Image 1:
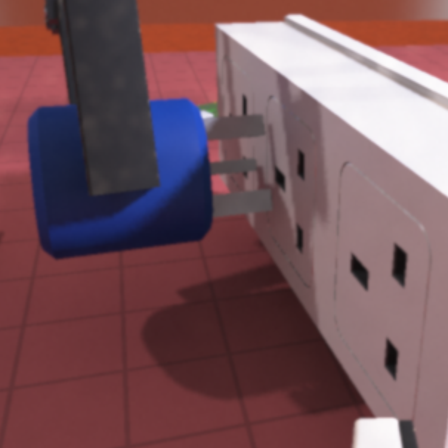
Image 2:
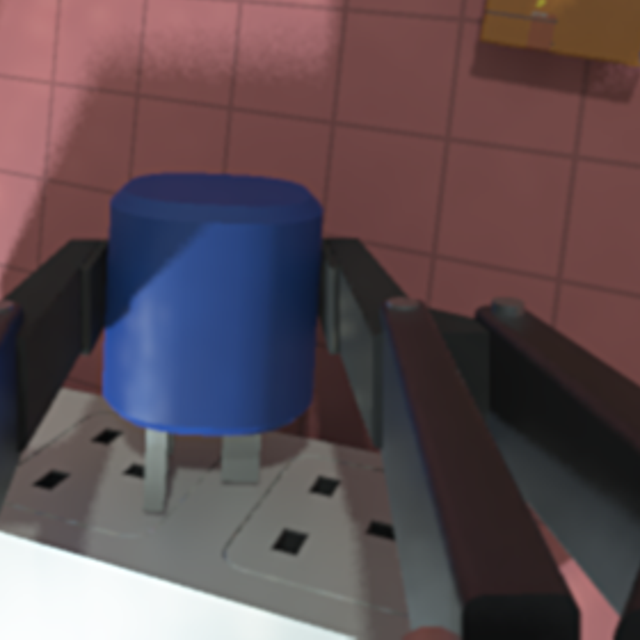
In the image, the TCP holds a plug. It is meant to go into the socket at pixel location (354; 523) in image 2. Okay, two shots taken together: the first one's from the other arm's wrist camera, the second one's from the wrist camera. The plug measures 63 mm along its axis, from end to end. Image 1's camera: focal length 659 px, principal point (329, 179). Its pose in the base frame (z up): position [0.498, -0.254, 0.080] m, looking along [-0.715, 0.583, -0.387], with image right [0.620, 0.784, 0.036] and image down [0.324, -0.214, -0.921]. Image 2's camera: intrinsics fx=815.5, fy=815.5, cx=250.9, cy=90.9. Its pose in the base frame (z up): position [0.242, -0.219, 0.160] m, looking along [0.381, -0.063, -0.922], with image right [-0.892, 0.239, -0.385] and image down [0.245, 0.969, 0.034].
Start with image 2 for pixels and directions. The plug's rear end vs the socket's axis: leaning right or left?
Right

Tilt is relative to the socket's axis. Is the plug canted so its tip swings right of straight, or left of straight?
Left

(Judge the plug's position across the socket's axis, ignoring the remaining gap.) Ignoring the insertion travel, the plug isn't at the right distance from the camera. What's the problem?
It's too far from the camera.

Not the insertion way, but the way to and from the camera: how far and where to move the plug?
11.9 mm closer to the camera

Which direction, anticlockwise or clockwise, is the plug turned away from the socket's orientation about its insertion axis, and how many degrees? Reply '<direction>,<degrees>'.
anticlockwise,23

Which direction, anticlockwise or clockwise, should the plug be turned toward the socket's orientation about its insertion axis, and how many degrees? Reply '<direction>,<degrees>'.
clockwise,23

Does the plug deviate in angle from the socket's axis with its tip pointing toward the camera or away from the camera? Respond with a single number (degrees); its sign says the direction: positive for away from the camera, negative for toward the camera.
1
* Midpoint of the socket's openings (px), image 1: (237, 129)
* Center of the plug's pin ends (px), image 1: (259, 163)
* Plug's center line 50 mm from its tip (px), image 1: (87, 180)
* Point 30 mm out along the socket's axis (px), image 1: (150, 137)
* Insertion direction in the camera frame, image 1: [0.92, -0.12, 0.36]
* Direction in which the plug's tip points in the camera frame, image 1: [0.94, -0.10, 0.33]
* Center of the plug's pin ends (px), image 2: (204, 476)
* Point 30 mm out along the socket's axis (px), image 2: (357, 374)
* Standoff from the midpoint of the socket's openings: 2.0 mm
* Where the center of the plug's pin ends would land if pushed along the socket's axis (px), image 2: (204, 485)
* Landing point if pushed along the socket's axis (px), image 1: (265, 163)

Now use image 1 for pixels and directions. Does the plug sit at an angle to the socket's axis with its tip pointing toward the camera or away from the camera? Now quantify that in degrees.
Toward, 2 degrees

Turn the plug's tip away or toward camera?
away
